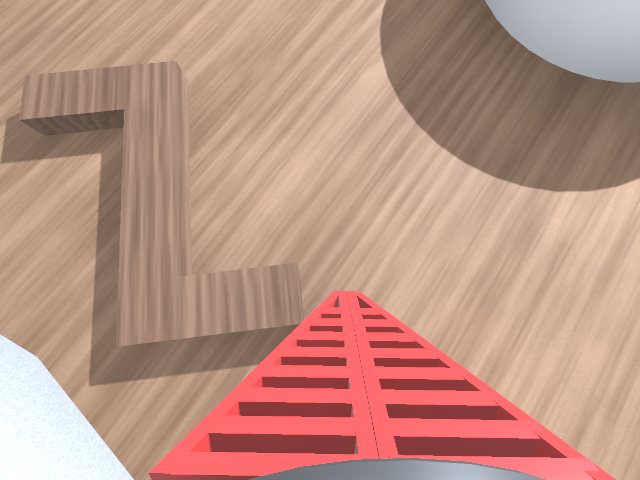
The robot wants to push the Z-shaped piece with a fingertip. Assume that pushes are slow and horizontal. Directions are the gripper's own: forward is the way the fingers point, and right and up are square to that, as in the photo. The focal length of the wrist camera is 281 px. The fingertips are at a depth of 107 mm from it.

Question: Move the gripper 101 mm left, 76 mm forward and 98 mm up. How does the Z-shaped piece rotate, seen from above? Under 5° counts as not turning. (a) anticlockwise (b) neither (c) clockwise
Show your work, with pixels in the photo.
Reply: The push goes from (346, 304) to (131, 33).
In the photo, it goes mostly up.
The center of mass is at (157, 192).
The push's line passes right of the center of mass.
Pushing up, right of the center of mass, turns it counterclockwise.
Answer: a

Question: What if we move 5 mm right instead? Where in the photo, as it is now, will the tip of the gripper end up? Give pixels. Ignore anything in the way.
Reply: (359, 305)
